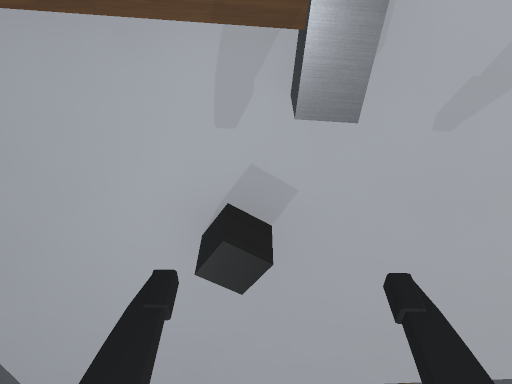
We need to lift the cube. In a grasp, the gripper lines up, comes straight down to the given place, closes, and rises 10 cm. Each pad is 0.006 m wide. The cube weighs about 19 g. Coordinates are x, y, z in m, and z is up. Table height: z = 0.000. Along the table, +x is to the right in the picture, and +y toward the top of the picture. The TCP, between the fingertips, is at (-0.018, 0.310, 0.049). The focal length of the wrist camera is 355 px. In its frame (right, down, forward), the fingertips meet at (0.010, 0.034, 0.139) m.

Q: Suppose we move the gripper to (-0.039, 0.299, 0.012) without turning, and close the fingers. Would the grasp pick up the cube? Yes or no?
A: No

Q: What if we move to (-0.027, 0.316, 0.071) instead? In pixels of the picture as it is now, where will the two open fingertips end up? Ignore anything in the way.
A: (136, 316) and (379, 319)

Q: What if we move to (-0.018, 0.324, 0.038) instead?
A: (180, 230) and (385, 233)

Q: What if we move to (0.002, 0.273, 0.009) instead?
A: (238, 261) and (386, 264)

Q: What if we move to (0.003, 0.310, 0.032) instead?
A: (234, 244) and (422, 247)
